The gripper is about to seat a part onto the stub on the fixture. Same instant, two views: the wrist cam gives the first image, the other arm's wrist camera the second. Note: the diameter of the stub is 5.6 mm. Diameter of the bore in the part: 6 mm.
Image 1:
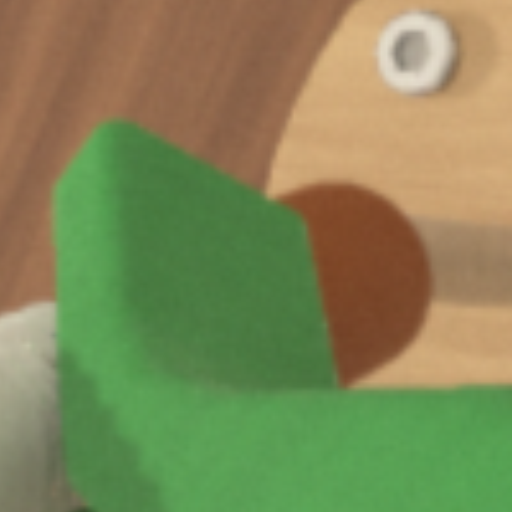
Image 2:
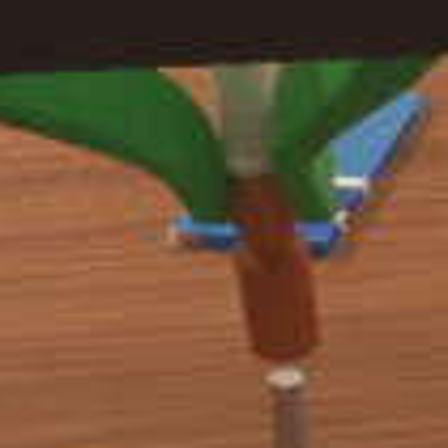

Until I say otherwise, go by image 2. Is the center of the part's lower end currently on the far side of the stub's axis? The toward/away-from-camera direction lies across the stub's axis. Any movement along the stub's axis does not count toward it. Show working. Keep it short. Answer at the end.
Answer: Image 2: leading end at (285, 341), stub at (286, 377)
Image 1: leading end at (339, 278), stub at (364, 255)
Let g be the gap along the axis, d the offset away from image 2's camera, and s the offset to the right in image 2
s ≈ 0.1 mm
In image 2 it looks 5.7 mm out along the axis: 0.89 g + 0.46 d = 5.7
In image 1 it looks 1.2 mm out along the axis: 0.47 g + 0.79 d - 0.4 s = 1.2
Solving: g = 8.1 mm, d = -3.2 mm
Answer: no

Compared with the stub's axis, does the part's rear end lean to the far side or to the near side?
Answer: near side

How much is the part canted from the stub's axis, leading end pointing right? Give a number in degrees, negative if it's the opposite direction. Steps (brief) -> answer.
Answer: Leading end at (285, 341)
30 mm back along its center line: (259, 181)
If it were straight, that would be at (278, 160)
The difference has a component of 19.7 px left
At about 6.91 px/mm, that's 19.7 / 6.91 = 2.9 mm
Its rear end leans asin(2.9 / 30) = 6° that way, so its leading end points right
Answer: +6
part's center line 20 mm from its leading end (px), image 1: (195, 344)
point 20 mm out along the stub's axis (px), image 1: (184, 240)
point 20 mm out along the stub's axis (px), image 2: (281, 263)
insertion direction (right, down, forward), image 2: [-0.01, 0.91, 0.40]
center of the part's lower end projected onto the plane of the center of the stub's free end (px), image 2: (287, 387)
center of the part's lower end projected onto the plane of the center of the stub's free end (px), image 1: (405, 282)

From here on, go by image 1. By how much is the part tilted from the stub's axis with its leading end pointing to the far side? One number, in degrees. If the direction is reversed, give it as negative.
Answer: +9
